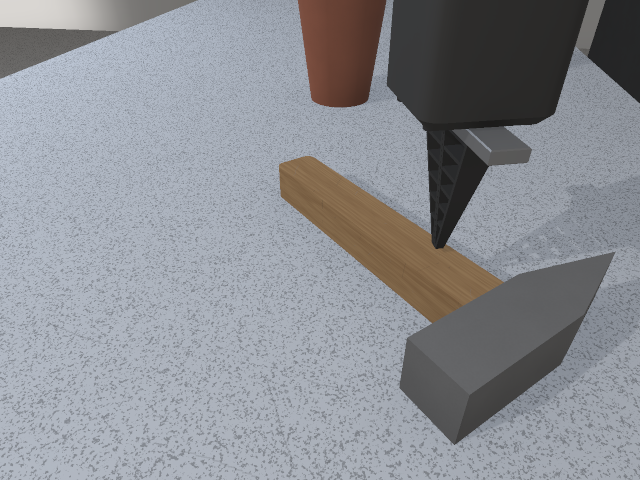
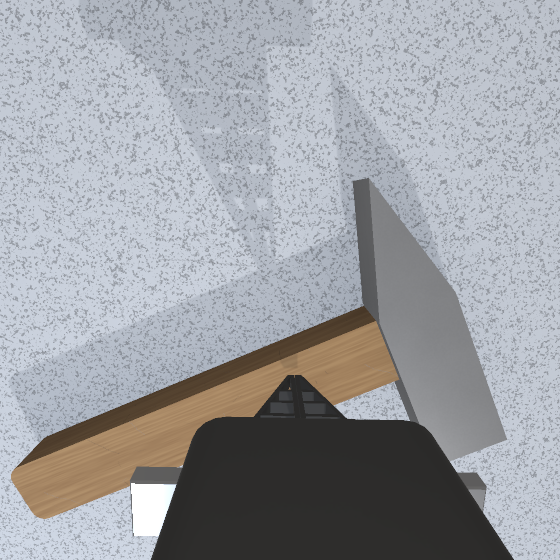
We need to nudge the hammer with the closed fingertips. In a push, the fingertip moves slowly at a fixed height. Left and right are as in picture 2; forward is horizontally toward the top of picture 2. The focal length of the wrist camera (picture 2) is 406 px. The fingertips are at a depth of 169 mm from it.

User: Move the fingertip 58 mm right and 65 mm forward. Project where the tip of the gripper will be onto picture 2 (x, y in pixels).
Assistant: (447, 221)

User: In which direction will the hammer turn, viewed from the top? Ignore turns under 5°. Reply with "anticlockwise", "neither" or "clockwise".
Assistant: clockwise
